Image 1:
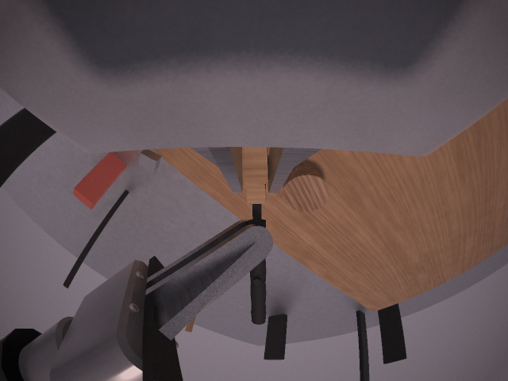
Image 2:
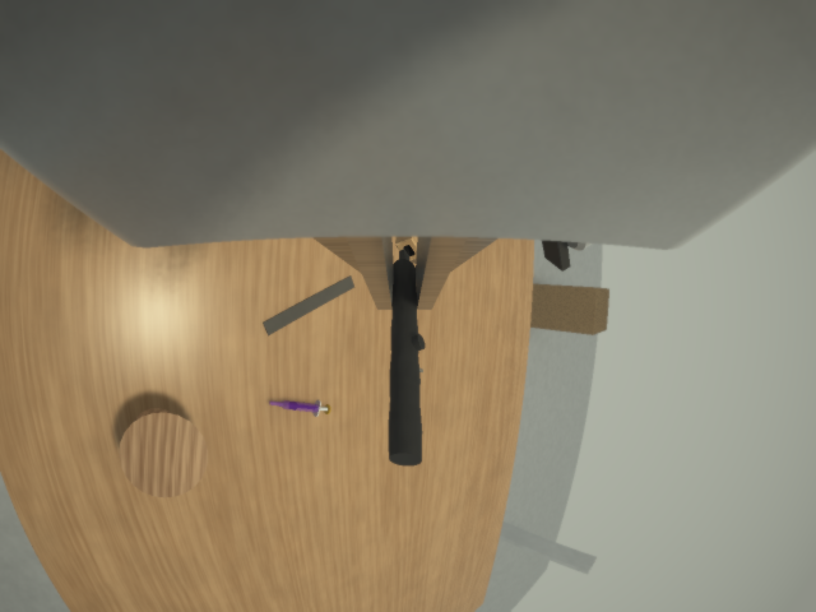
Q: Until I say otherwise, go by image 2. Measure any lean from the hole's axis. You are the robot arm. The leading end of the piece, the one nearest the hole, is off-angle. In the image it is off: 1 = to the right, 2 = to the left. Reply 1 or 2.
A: 2
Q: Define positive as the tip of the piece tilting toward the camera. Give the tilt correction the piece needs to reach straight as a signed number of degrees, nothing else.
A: 4
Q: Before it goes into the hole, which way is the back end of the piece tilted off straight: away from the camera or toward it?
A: The back end is tilted 4° toward the camera.
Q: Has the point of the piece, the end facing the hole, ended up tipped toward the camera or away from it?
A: Away from it
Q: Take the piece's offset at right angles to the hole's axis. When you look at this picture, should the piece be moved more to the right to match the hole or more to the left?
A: right
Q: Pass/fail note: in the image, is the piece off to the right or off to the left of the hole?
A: Off to the left
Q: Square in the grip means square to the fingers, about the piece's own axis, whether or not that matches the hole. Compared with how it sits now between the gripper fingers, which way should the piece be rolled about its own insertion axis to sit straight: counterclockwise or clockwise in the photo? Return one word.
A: clockwise
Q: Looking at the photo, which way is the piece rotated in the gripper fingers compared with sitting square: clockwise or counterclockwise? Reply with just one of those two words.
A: counterclockwise
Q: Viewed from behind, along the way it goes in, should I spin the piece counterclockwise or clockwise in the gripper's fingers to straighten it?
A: clockwise
